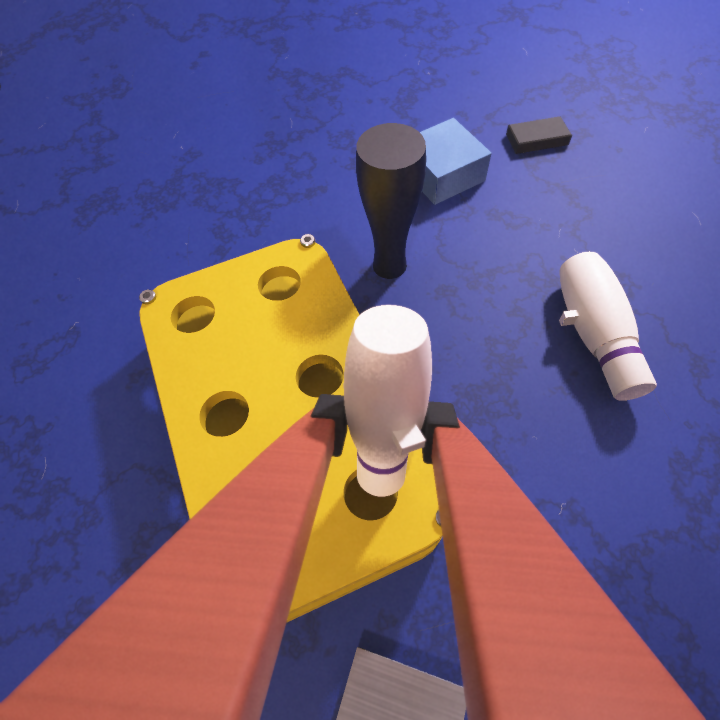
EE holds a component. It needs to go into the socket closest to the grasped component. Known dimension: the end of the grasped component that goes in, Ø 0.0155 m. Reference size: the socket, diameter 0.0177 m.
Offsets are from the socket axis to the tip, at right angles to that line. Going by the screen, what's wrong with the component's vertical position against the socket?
It's high

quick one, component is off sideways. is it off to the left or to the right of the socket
to the right

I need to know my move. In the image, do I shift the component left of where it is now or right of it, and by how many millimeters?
Left of it, 3.5 mm

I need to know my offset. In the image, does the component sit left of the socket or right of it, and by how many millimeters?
Right of it, 3.5 mm

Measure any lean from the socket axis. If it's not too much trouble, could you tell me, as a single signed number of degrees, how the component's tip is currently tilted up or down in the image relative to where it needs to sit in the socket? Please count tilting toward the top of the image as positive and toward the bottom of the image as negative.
-17°

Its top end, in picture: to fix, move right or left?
left

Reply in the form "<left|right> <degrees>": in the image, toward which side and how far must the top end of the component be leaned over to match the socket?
left 3
